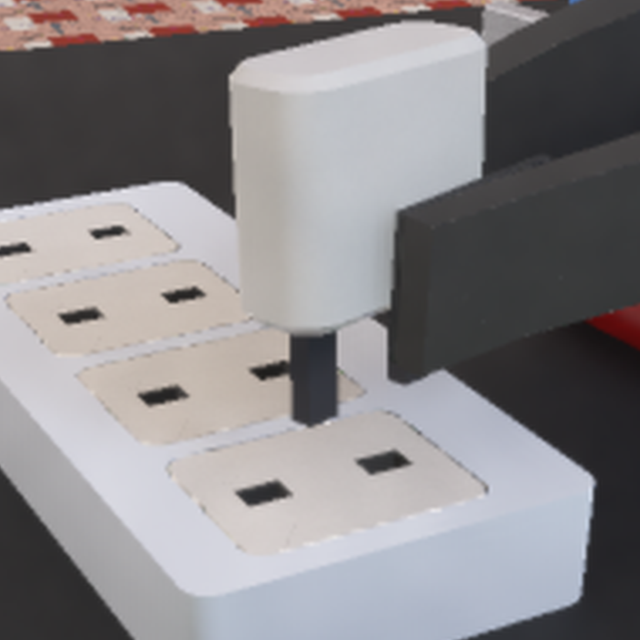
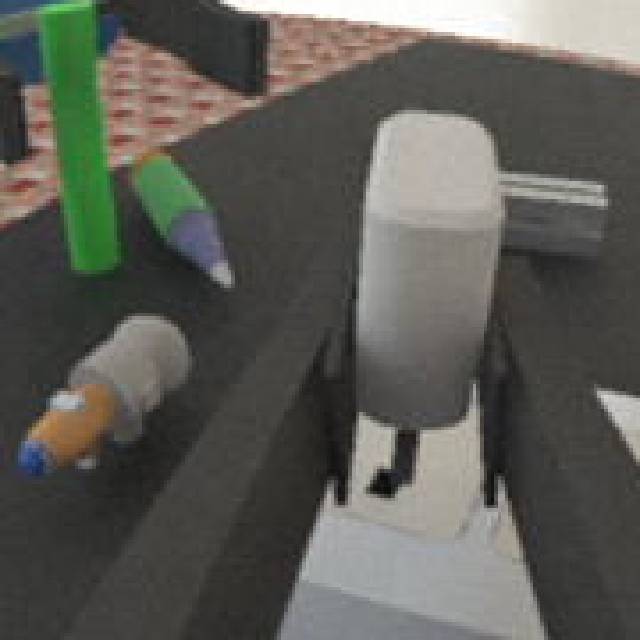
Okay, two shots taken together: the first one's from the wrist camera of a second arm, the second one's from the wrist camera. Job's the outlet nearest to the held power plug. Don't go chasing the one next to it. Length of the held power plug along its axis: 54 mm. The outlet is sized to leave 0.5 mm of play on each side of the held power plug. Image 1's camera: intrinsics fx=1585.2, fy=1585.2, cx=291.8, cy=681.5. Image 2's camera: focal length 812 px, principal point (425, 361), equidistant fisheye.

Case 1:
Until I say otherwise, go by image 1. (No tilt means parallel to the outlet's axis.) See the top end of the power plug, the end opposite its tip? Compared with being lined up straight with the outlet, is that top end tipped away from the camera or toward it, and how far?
Away from the camera, 3 degrees.
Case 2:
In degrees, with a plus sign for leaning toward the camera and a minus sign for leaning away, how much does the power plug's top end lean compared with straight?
-3°
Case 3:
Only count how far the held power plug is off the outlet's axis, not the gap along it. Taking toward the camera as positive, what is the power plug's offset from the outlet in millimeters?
-6 mm
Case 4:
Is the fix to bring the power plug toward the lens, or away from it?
Toward the lens, 6 mm.
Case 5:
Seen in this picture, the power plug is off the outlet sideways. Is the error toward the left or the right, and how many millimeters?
Toward the right, 6 mm
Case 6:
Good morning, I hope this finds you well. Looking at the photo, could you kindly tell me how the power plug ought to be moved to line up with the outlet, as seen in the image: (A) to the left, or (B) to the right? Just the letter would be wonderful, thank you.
A
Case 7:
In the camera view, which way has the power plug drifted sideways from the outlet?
To the right
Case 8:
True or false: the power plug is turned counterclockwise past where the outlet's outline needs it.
True
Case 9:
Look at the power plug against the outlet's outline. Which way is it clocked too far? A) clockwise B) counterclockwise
B
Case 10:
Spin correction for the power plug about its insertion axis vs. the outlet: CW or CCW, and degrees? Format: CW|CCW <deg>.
CW 17
